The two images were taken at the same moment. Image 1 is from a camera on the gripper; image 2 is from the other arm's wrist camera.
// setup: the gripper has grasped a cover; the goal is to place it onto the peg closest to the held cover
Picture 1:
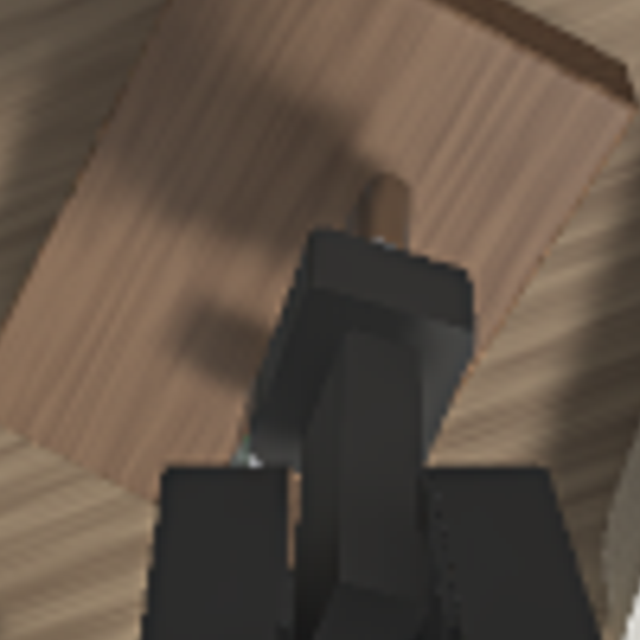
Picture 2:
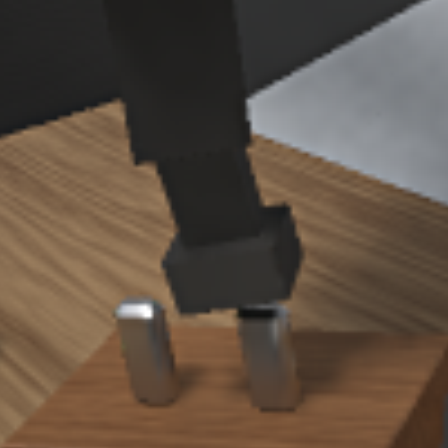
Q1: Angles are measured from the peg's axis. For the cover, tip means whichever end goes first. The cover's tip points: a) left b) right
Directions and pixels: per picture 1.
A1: a

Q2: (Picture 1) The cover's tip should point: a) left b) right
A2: b

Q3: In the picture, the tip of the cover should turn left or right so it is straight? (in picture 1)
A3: right

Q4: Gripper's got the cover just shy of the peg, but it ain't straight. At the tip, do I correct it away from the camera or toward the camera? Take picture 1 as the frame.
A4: Away

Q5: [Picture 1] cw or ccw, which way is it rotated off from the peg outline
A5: ccw

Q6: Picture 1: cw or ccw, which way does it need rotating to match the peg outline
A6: cw

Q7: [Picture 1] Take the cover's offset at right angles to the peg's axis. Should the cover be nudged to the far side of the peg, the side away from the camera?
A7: No

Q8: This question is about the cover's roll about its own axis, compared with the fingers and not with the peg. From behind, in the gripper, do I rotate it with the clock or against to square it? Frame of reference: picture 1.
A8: against

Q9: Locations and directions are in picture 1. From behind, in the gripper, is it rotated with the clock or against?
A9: with

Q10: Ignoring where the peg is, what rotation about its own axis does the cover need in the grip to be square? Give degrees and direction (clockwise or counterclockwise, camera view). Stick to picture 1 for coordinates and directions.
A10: 16.8° counterclockwise
